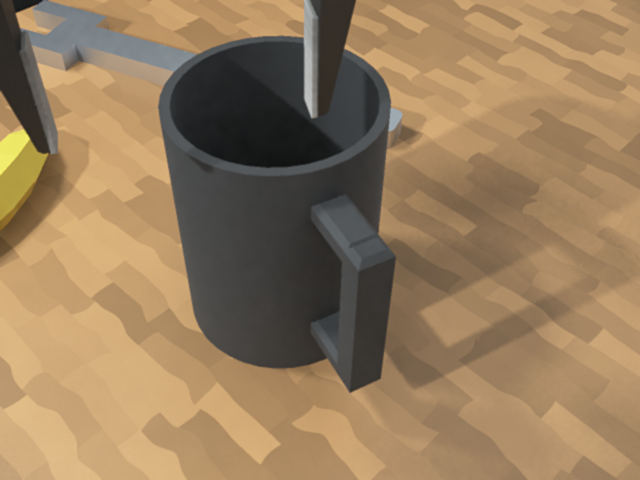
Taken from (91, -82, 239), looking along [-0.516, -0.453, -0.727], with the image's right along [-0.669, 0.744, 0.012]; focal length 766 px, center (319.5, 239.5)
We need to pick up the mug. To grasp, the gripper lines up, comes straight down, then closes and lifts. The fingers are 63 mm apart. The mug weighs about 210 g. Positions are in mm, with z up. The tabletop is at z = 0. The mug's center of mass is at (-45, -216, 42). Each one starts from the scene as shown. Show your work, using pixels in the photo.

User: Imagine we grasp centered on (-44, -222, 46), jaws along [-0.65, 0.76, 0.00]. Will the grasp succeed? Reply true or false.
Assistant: Open fingertips: (187, 215) and (363, 219)
Their height above the table: 46 mm
Way in: a finger hits the mug at (169, 95).
Answer: false

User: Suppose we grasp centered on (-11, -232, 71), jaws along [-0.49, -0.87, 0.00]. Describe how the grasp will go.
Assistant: Open fingertips: (157, 137) and (197, 269)
Their height above the table: 71 mm
Way in: clear.
The fingers overlap it by 24 mm from their tips.
They meet a corner or a slope.
That's too steep for friction to hold.
Answer: It slips out as the fingers close.

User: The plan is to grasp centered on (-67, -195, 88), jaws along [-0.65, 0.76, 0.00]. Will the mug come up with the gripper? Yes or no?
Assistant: Open fingertips: (282, 124) and (482, 128)
Their height above the table: 88 mm
Way in: clear.
The fingers overlap it by 8 mm from their tips.
Width at the pads: 4 mm
Once gripped, the pads press on it head-on.
Weight: about 210 g
Center of mass: (287, 231), 31 mm horizontally from the middle of where it's gripped
The pads can hold that.
Answer: Yes

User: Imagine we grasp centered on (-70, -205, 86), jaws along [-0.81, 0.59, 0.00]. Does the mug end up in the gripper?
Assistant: Open fingertips: (267, 124) and (454, 101)
Their height above the table: 86 mm
Way in: clear.
The fingers overlap it by 9 mm from their tips.
Width at the pads: 3 mm
Once gripped, the pads press on it head-on.
Weight: about 210 g
Center of mass: (287, 231), 33 mm horizontally from the middle of where it's gripped
The pads can hold that.
Answer: Yes.
